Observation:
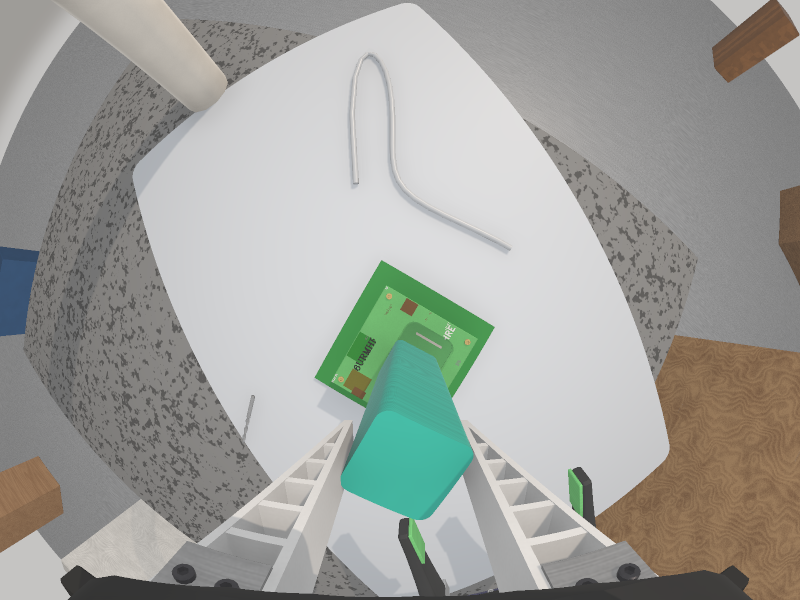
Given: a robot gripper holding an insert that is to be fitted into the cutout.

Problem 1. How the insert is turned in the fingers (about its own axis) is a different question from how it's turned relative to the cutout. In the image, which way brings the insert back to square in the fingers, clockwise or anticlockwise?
anticlockwise
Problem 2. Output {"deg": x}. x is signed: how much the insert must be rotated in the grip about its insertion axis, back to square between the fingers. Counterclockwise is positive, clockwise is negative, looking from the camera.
{"deg": 28}
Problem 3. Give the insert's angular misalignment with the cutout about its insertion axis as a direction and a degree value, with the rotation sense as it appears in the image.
anticlockwise 2 deg
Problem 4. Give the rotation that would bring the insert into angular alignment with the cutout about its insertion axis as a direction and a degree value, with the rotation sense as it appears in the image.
clockwise 2 deg
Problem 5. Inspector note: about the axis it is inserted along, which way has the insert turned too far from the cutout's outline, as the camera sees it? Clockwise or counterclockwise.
counterclockwise
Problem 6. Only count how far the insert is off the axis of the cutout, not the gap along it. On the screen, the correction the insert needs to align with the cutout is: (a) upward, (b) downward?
(a) upward
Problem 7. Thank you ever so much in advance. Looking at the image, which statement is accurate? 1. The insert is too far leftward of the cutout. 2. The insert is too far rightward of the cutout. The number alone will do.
1
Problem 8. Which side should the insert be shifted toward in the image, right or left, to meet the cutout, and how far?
Right, 8.5 mm
